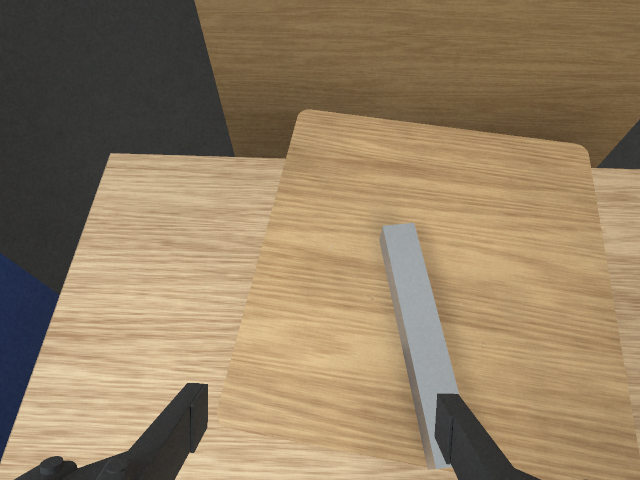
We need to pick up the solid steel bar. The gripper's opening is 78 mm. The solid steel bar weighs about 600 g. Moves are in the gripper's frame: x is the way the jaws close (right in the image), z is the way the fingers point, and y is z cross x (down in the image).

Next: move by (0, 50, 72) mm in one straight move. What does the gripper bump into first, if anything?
Nothing
